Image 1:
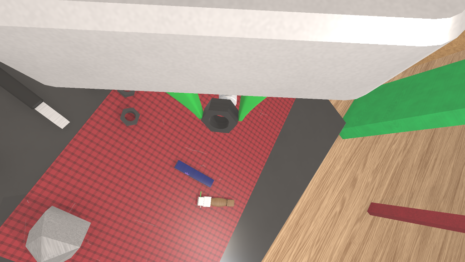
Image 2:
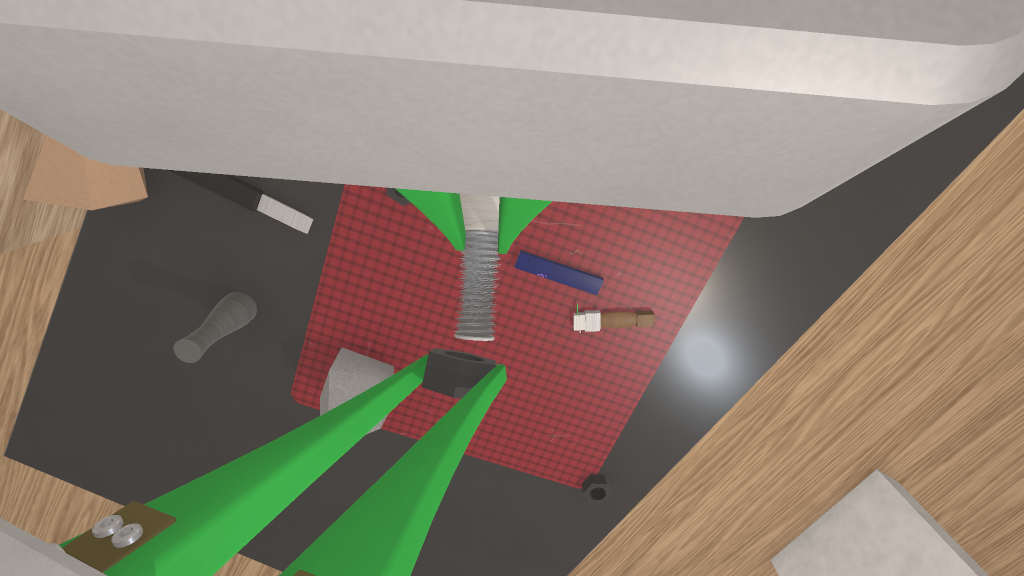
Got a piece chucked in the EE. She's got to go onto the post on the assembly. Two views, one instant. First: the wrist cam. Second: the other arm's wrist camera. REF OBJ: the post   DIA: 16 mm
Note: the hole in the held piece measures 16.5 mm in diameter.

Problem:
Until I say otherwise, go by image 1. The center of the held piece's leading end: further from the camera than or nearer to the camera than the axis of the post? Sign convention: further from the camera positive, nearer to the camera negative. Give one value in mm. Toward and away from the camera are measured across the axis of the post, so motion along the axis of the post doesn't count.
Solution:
0.7
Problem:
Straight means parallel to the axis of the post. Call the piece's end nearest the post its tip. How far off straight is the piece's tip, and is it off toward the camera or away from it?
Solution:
4°, away from the camera
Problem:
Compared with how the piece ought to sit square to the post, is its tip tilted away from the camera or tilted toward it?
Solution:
Away from the camera
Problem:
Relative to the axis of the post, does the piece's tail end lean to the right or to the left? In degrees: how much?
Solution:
left, 7°
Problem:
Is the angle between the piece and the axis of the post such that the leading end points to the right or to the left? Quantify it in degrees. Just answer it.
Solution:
right, 7°
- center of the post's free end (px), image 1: [227, 103]
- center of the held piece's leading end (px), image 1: [221, 109]
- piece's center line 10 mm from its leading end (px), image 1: [219, 118]
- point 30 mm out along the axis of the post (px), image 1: [225, 132]
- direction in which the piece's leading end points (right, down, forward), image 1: [0.14, -0.78, 0.61]
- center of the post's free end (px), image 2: [474, 338]
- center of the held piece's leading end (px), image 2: [464, 356]
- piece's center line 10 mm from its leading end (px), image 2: [458, 381]
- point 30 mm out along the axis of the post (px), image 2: [468, 416]
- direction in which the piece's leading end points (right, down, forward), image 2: [0.21, -0.98, 0.01]
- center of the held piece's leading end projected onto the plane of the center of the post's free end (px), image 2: [465, 337]
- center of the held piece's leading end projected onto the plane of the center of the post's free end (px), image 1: [222, 103]
